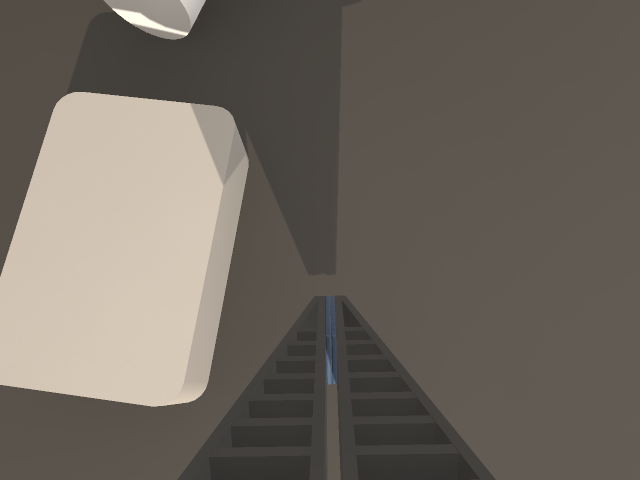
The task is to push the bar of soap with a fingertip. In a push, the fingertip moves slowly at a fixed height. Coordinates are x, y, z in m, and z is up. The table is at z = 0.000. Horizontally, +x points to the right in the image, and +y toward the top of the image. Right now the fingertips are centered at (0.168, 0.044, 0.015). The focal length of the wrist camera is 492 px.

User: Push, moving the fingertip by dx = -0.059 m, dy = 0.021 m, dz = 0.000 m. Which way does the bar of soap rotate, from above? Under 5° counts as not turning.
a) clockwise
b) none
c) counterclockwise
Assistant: b
